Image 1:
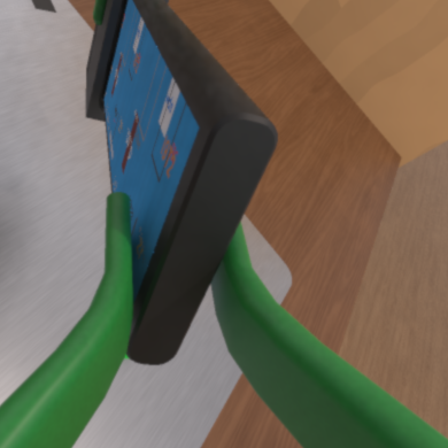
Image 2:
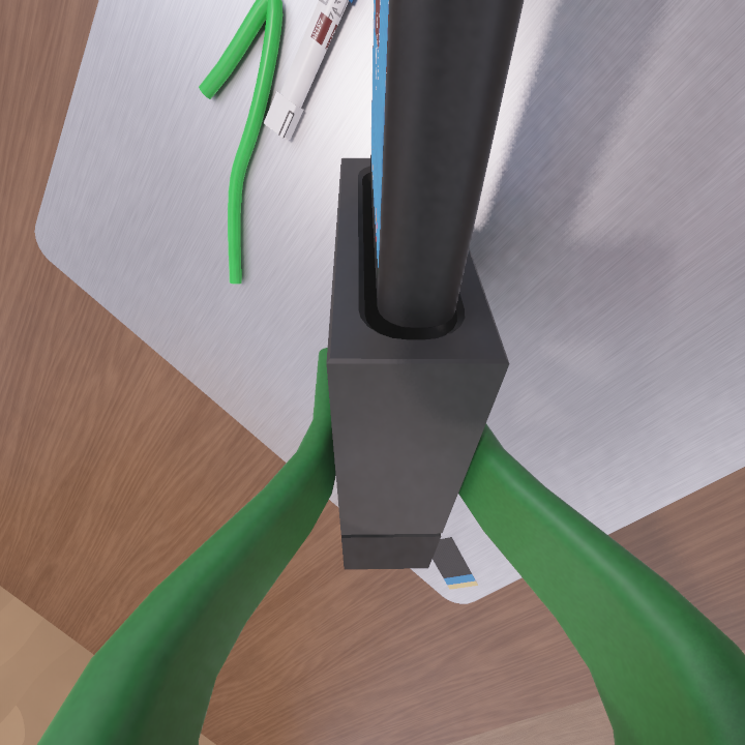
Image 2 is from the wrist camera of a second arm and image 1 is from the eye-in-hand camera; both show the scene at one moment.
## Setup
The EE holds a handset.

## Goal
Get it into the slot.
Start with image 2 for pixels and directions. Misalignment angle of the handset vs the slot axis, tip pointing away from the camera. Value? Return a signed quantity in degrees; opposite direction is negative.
0

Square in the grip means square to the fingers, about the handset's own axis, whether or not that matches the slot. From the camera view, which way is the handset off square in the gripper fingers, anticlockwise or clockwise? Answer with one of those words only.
clockwise

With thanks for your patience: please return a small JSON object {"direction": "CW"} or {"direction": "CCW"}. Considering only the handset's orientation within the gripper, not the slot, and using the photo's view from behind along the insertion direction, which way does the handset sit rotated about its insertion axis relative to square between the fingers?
{"direction": "CW"}

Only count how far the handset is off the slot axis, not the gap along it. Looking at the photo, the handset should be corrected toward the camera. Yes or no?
No

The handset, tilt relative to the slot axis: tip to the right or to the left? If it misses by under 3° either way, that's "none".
none

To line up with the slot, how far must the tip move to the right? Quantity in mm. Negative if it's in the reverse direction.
-0.5

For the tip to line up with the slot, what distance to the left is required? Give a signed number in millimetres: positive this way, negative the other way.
0.5
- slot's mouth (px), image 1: (127, 53)
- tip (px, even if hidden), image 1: (127, 50)
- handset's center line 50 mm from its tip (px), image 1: (139, 92)
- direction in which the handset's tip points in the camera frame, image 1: [-0.09, -0.56, 0.82]
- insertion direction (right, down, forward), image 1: [-0.09, -0.56, 0.82]
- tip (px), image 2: (403, 228)
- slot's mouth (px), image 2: (400, 228)
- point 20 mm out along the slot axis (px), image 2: (412, 73)
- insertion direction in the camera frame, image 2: [-0.02, 0.66, 0.75]
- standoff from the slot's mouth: 0.5 mm
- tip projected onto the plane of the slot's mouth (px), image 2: (403, 231)
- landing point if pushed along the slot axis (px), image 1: (127, 49)
